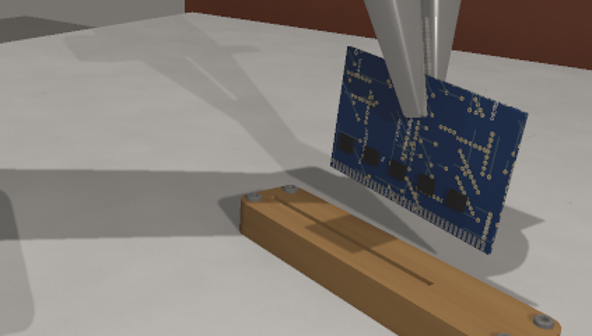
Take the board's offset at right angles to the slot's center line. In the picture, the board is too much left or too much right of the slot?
Too much right
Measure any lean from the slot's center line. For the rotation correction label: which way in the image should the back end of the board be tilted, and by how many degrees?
Left, 2.7°
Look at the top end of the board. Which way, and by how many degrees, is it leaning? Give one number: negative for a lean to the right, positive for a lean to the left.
-2.7°
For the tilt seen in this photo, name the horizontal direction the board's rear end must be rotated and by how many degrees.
Left, 2.7°
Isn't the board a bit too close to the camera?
No
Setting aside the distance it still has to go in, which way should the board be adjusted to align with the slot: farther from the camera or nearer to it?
Nearer
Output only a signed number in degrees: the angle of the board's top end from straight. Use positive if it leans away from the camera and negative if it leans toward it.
-2.9
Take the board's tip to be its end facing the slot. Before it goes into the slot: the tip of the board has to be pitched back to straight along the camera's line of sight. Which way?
Toward the lens
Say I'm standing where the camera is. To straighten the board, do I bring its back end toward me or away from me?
Away
